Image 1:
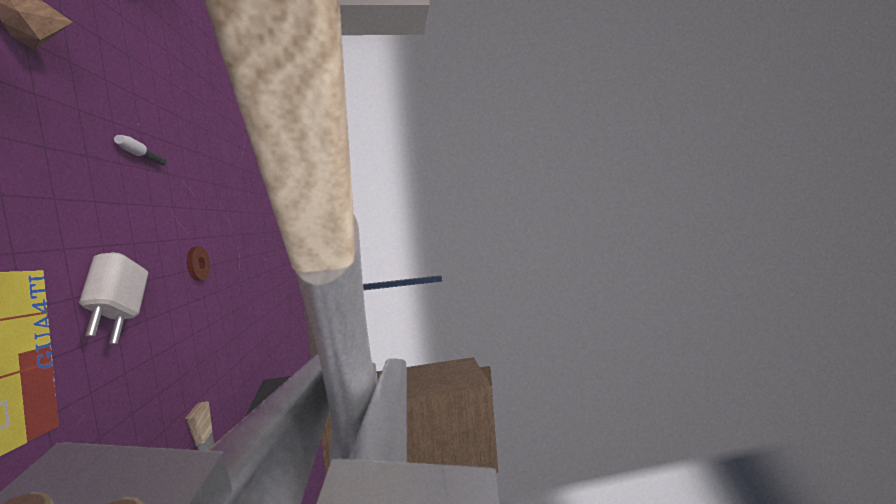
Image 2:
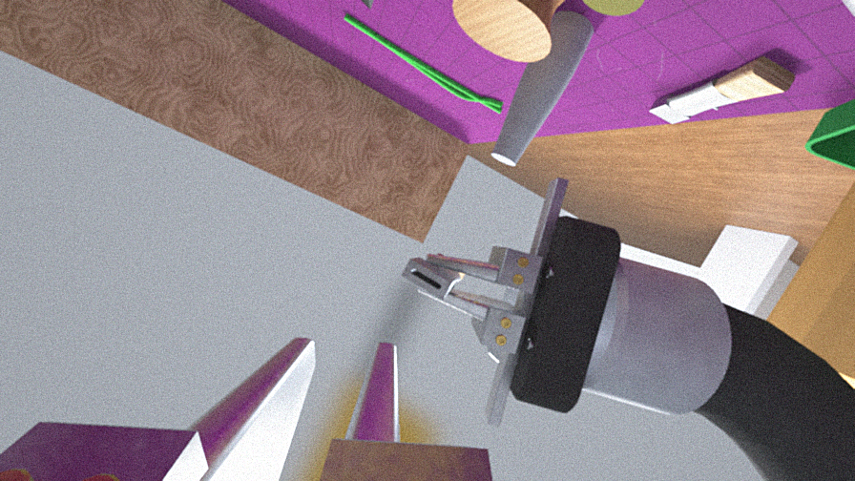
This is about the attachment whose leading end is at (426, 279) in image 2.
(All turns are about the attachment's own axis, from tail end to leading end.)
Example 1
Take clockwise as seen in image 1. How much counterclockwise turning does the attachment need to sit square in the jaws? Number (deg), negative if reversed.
-14
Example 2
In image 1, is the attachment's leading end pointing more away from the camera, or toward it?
away
